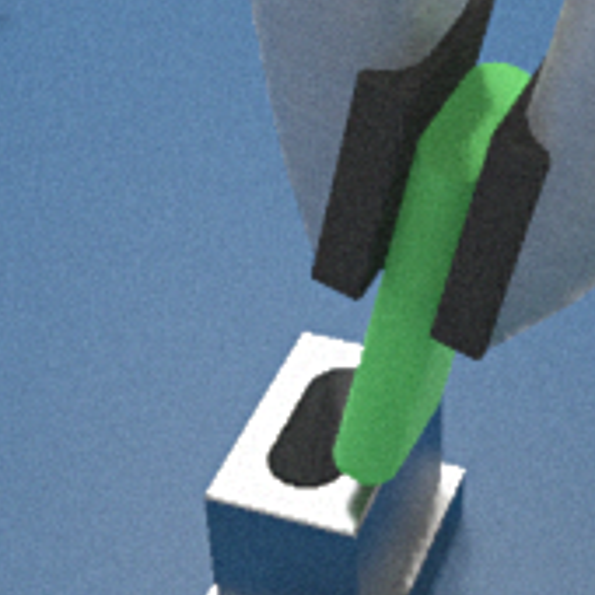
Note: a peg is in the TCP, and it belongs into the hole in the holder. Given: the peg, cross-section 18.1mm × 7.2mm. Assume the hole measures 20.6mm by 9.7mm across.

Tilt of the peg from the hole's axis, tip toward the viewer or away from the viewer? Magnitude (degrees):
10 degrees away
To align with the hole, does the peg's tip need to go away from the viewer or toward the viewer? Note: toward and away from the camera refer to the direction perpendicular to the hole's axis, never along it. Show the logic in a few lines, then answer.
Tip at [388, 423], hole at [327, 425]
Gap along the axis ≈ 3.7 mm
Pushed straight in, it lands at [389, 447]
Its miss has a component of 25.3 px toward the viewer
Scale that way ≈ 6.32 px/mm
Offset = 25.3 / 6.32 = 4.0 mm
Final answer: Away
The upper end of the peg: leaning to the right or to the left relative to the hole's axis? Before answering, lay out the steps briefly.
Tip at [388, 423]
30 mm back along its center line: [444, 237]
If it were straight, that would be at [379, 202]
The difference has a component of 61.8 px to the right
At about 10.09 px/mm, that's 61.8 / 10.09 = 6.1 mm
Its upper end leans asin(6.1 / 30) = 12° that way, so its tip points to the left
Final answer: Right
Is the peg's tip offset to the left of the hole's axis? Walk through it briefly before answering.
Tip at [388, 423], hole at [327, 425]
Gap along the axis ≈ 3.7 mm
Pushed straight in, it lands at [389, 447]
Its miss has a component of 61.3 px to the right
Scale that way ≈ 8.97 px/mm
Offset = 61.3 / 8.97 = 6.8 mm
Final answer: No
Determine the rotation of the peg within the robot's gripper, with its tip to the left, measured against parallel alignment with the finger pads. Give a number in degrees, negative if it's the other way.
0
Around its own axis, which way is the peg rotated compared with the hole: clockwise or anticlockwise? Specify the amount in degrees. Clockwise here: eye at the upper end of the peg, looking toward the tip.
5 degrees clockwise
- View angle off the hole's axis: 46 degrees
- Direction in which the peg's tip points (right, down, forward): [-0.16, 0.72, 0.67]
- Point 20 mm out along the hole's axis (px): [317, 287]
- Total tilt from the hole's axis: 15 degrees
